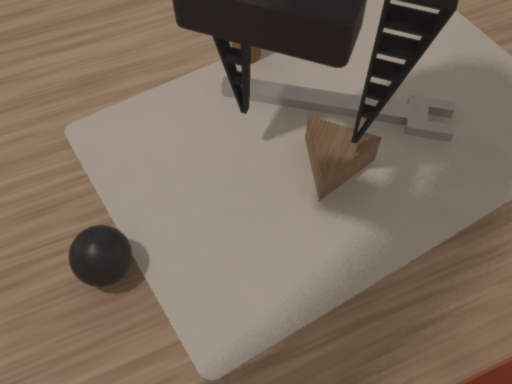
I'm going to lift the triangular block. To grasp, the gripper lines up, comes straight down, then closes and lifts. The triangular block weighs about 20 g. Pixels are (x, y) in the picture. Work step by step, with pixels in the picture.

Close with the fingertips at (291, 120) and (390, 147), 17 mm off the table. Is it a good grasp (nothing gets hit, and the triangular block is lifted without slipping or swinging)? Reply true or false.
Way in: clear.
The fingers overlap it by 9 mm from their tips.
Width at the pads: 52 mm
Once gripped, the pads press on it head-on.
Weight: about 20 g
Center of mass: (335, 155), 16 mm horizontally from the middle of where it's gripped
The pads can hold that.
Answer: true
